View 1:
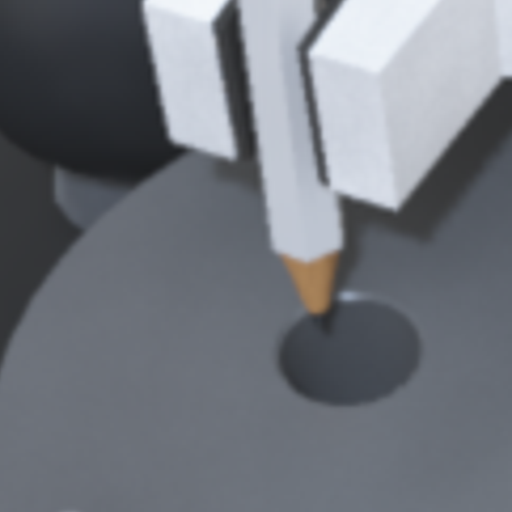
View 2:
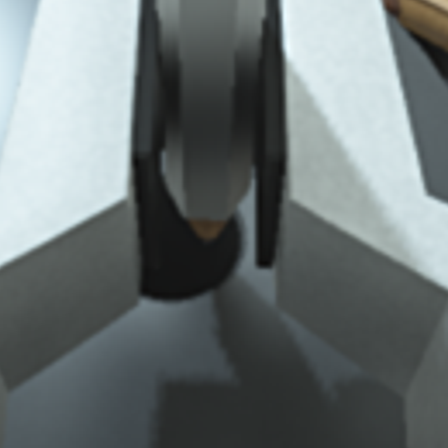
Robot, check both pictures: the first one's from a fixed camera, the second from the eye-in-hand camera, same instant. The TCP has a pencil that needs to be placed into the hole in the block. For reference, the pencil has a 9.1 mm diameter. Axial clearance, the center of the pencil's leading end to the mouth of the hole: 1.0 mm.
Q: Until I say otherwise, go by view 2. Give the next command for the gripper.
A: Tilt the pencil's back end 2° further from the camera, pivoting on its leading end. Move the pencil 4 mm to the left. Then guide it straight in.
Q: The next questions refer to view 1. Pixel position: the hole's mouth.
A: x=349, y=348
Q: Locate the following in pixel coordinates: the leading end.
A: x=319, y=327
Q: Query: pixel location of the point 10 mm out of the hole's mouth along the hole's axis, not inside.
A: x=340, y=290
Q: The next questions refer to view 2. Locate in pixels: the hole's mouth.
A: x=171, y=237
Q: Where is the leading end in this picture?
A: x=207, y=240
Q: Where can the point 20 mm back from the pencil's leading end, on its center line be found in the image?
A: x=208, y=168
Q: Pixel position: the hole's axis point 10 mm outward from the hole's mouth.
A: x=169, y=200
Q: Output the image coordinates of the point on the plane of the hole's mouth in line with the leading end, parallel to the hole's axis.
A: x=207, y=244
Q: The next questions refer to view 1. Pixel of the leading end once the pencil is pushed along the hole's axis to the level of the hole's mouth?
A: x=320, y=332
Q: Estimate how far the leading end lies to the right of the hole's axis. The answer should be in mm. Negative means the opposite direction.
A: -3
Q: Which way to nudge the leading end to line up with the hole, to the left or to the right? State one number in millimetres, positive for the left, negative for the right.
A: -3
